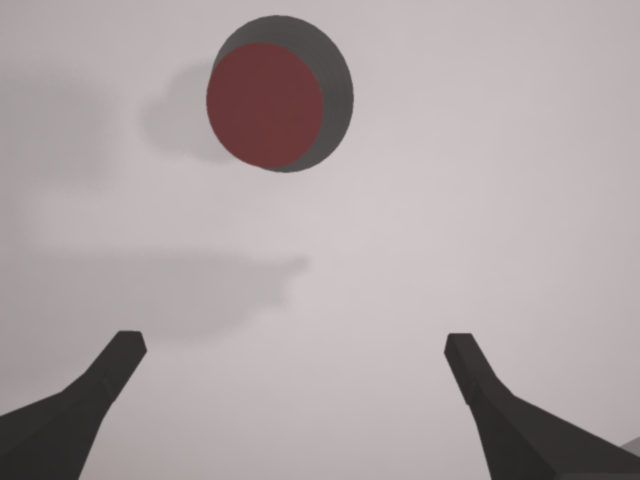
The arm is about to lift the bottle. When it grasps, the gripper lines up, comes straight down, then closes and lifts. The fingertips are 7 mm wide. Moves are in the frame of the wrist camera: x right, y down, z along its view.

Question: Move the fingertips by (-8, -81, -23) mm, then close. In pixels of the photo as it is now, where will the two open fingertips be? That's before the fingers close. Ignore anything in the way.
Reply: (72, 85) and (447, 84)

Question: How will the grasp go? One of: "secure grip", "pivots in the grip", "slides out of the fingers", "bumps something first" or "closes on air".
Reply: secure grip
